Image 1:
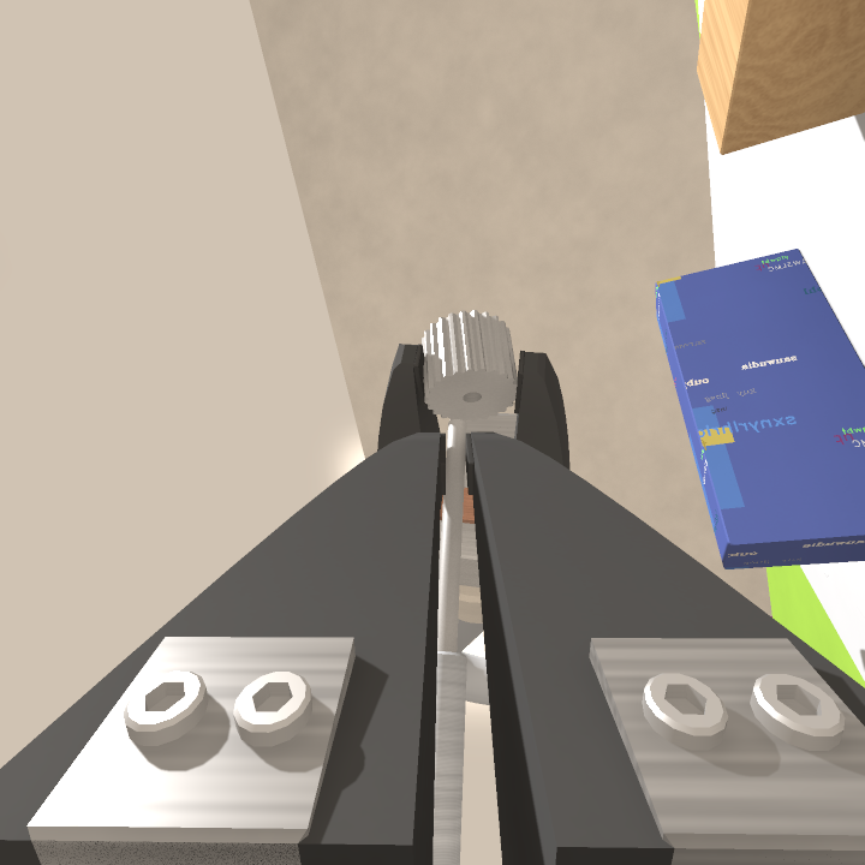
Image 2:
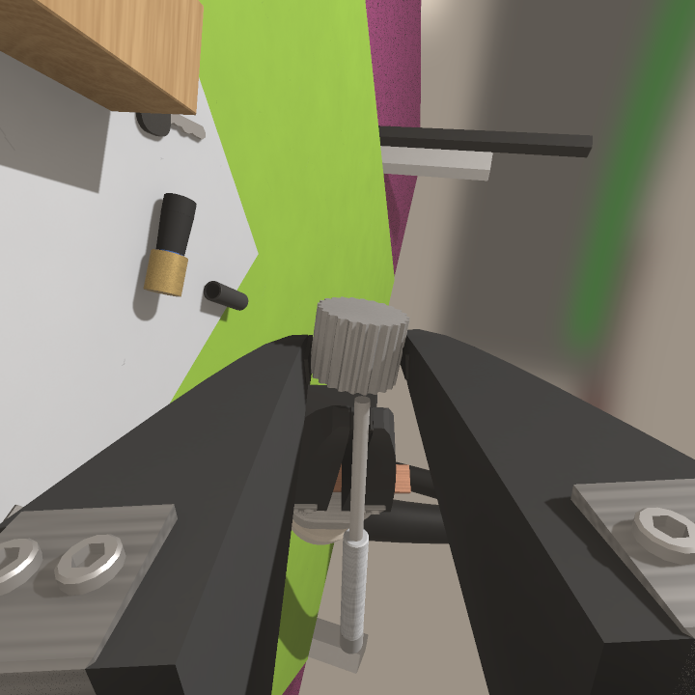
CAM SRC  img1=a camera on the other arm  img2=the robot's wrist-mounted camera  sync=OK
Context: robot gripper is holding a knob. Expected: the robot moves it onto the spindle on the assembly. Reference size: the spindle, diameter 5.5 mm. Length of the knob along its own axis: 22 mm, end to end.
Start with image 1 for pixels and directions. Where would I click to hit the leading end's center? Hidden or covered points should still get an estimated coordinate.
(472, 397)

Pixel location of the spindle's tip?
(457, 424)

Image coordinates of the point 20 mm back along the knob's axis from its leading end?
(466, 346)

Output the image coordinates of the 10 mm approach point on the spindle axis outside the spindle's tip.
(459, 395)

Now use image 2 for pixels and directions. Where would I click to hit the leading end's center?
(352, 373)

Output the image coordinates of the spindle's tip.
(362, 399)

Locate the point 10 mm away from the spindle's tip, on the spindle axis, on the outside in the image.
(363, 373)

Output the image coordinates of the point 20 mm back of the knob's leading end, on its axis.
(362, 316)

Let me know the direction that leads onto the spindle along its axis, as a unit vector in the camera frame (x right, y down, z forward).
[-0.03, 0.93, 0.36]

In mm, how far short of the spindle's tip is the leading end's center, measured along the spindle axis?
11.1 mm

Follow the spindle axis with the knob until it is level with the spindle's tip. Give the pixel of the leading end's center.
(351, 403)

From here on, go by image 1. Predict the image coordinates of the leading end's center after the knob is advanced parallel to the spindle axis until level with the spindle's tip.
(470, 428)

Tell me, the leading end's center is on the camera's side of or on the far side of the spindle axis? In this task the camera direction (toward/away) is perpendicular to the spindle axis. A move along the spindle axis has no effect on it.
far side

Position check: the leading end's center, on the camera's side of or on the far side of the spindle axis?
far side

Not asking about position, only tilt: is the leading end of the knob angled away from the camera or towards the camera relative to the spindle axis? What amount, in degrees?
0 degrees

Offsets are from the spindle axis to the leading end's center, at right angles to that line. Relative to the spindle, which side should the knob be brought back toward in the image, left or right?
Left

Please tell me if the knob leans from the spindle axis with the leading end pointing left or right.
right

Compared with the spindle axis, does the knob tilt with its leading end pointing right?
yes

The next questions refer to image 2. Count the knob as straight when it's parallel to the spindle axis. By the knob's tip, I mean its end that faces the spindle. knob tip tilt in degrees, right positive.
-7

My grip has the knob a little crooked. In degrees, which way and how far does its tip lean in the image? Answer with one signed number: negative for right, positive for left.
7°

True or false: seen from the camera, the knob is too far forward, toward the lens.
True
